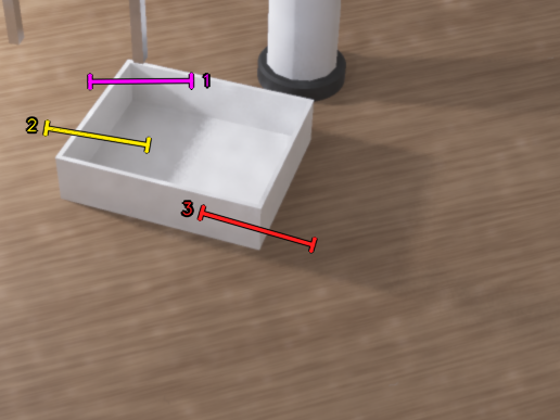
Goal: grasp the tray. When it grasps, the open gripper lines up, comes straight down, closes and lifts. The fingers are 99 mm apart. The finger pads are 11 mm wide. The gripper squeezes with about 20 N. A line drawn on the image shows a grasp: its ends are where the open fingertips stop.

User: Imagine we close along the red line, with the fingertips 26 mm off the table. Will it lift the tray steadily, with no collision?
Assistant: No.
